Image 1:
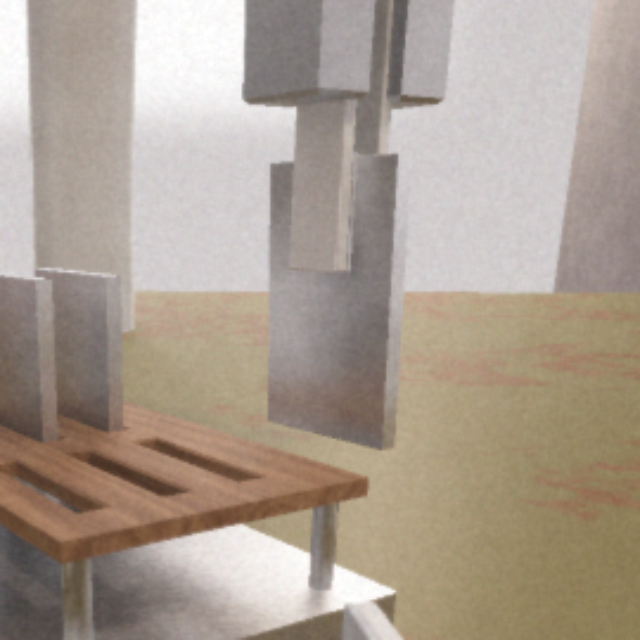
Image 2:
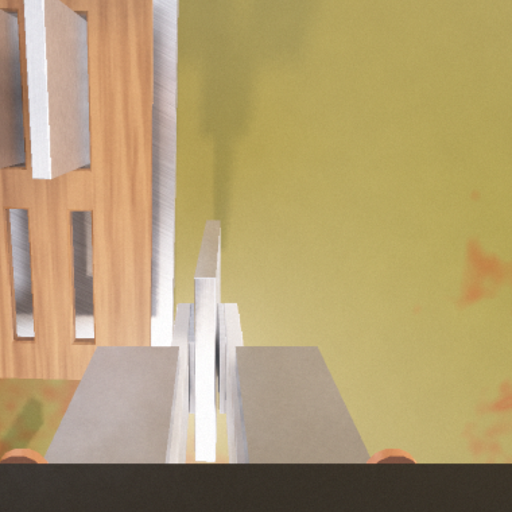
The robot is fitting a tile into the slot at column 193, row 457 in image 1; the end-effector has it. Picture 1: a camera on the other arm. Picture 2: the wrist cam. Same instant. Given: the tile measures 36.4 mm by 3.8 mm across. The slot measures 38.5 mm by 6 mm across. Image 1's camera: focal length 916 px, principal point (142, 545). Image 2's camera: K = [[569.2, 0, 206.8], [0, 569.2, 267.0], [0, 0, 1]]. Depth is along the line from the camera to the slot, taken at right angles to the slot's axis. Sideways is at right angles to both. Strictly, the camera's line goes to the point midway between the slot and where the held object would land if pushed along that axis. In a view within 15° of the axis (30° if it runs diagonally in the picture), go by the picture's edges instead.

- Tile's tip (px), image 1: (327, 433)
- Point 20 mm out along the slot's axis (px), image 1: (194, 360)
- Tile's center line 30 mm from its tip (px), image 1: (331, 298)
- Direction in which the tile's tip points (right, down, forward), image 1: [0.04, 0.93, 0.36]
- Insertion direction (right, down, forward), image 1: [0.01, 0.94, 0.34]
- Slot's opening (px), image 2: (81, 279)
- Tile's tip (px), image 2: (213, 284)
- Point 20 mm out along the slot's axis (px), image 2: (64, 301)
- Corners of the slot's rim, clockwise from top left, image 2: (68, 210), (90, 211), (93, 343), (73, 342)
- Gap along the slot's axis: 0.3 mm
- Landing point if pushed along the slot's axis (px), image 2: (213, 283)
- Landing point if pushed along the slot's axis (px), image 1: (327, 435)
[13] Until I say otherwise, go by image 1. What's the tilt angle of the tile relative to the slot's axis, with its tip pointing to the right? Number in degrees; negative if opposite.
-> 2
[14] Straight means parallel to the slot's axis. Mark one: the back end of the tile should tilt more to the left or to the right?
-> right
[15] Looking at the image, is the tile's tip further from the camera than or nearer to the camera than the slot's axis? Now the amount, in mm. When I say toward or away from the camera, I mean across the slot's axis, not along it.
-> Further, 23.4 mm
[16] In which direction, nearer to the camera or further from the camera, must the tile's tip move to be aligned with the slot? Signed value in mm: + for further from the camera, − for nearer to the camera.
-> -23.4
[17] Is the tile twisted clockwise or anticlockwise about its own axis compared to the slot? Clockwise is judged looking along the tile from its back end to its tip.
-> Anticlockwise
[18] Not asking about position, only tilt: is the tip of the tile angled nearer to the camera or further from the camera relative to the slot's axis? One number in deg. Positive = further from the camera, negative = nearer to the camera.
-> 1
